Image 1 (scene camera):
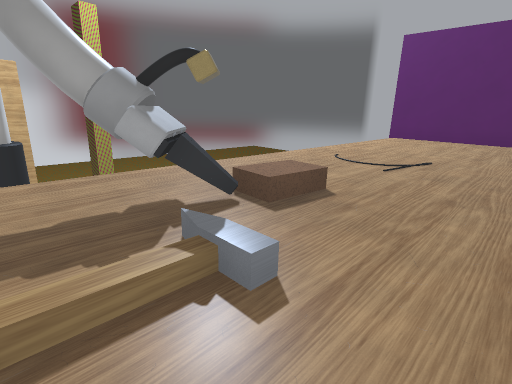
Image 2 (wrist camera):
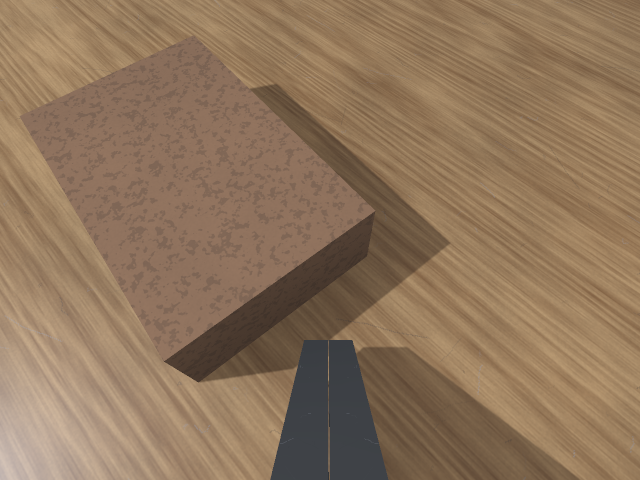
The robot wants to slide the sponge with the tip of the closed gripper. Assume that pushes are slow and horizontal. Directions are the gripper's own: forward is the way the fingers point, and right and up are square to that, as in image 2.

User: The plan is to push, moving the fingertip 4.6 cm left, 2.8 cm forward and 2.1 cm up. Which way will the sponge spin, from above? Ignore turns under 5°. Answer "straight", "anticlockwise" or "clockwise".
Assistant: clockwise

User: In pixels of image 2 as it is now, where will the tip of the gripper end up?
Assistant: (191, 252)

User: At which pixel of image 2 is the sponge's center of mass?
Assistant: (195, 187)
